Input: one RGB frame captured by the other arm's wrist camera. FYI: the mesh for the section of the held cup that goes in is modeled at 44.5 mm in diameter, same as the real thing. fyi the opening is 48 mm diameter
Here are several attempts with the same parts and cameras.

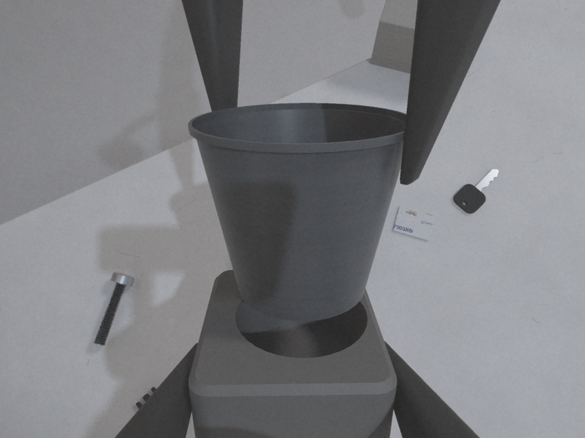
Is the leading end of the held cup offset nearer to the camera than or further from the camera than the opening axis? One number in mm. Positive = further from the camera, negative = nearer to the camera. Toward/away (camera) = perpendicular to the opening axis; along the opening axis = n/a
1.0
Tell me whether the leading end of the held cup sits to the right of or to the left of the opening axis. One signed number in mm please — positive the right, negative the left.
-0.1
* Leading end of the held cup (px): [301, 283]
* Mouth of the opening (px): [301, 312]
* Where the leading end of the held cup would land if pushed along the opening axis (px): [300, 311]
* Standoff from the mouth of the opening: 12.2 mm

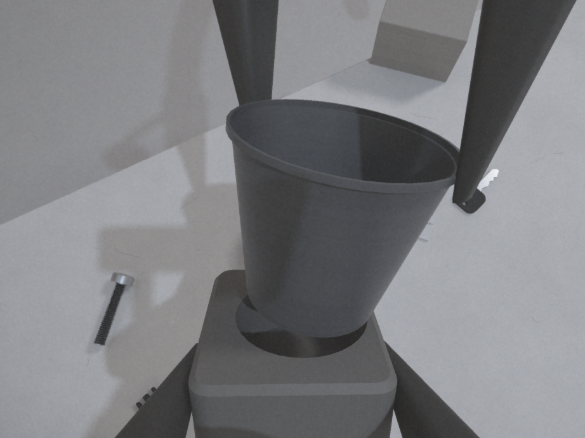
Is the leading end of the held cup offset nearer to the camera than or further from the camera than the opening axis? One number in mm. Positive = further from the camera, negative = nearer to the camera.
-1.6
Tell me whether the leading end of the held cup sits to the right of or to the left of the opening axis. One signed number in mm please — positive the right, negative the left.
3.0
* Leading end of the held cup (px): [309, 290]
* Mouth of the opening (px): [301, 312]
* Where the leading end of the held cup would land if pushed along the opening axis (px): [309, 315]
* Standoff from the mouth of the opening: 10.6 mm

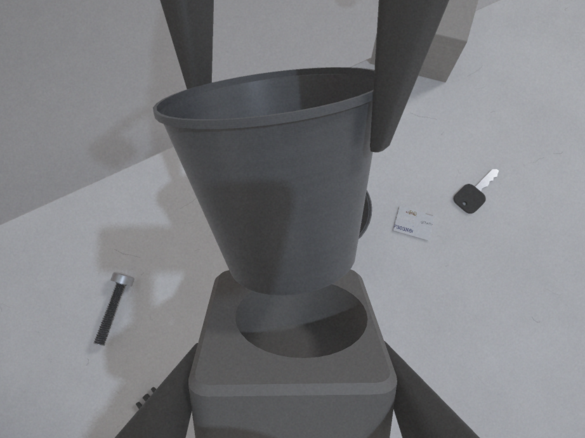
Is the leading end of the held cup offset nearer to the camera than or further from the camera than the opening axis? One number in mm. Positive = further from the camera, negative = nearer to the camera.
3.5
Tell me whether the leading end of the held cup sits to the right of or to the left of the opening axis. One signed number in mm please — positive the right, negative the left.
-3.4
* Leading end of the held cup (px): [291, 256]
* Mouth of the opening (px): [301, 312]
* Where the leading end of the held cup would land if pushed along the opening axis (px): [291, 307]
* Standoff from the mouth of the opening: 21.5 mm

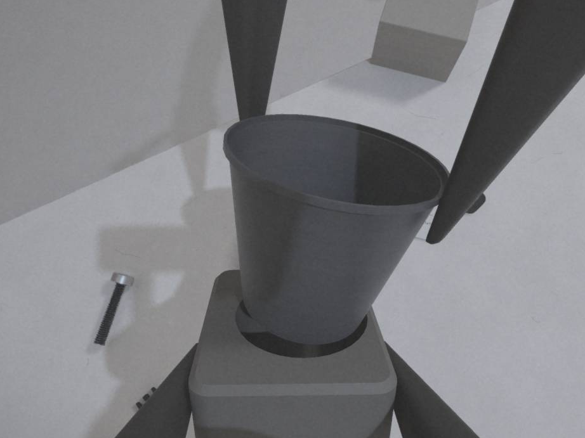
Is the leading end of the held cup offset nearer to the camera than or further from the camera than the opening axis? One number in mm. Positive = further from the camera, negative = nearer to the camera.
2.6
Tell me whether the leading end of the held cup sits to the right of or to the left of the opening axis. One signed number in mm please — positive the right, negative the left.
0.7
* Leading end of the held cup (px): [303, 298]
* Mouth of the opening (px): [301, 312]
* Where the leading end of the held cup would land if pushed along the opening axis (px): [302, 308]
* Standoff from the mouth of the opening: 4.7 mm

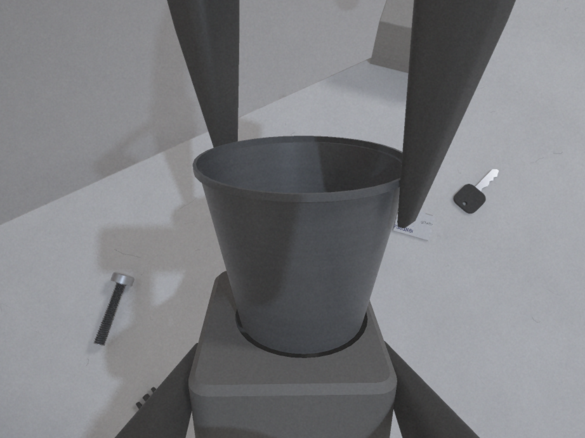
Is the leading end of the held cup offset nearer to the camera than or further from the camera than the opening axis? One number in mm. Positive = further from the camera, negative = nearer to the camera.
0.0
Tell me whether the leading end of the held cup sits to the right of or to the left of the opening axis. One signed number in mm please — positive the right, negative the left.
0.0
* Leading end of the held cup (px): [301, 312]
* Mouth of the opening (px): [301, 312]
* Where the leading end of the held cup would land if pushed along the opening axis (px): [301, 312]
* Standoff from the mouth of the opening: 0.2 mm

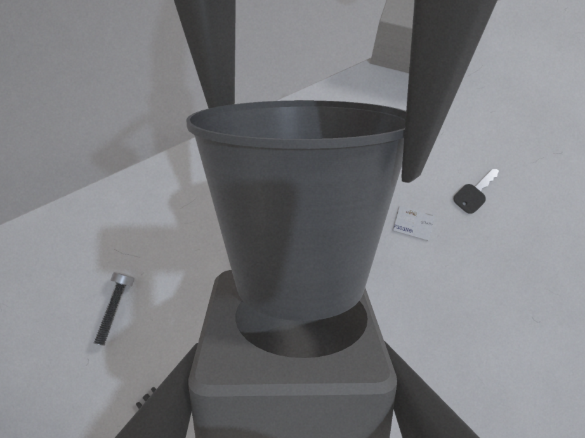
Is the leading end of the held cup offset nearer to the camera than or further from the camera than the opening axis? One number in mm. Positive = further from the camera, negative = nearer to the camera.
-0.6
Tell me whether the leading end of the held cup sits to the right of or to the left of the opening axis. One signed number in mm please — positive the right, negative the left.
-0.5
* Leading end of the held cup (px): [300, 282]
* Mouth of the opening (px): [301, 312]
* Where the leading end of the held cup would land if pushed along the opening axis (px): [299, 313]
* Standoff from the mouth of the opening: 13.4 mm

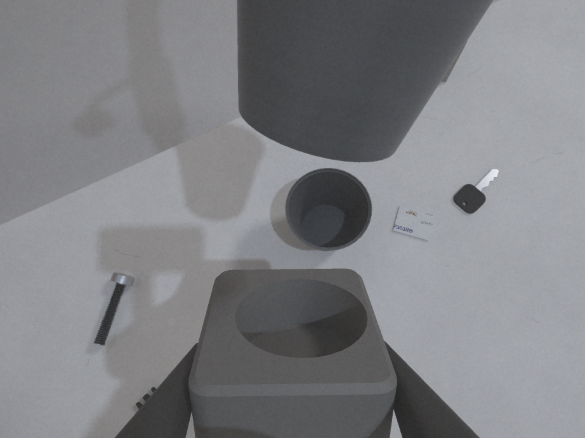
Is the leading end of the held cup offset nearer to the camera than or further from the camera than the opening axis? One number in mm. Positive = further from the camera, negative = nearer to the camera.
-10.9
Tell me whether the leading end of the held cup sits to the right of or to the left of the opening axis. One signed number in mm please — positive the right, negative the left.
4.4
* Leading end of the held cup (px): [318, 122]
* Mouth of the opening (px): [301, 312]
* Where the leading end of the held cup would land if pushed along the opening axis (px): [313, 332]
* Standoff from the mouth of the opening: 70.8 mm

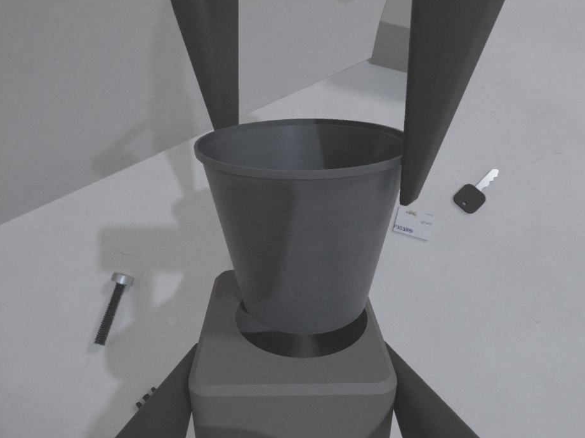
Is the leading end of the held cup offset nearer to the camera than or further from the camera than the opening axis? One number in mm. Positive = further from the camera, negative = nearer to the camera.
3.1
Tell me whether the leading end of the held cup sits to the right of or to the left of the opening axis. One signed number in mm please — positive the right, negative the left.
1.1
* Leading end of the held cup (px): [304, 295]
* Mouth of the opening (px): [301, 312]
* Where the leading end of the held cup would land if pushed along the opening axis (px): [304, 308]
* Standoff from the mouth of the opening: 5.7 mm
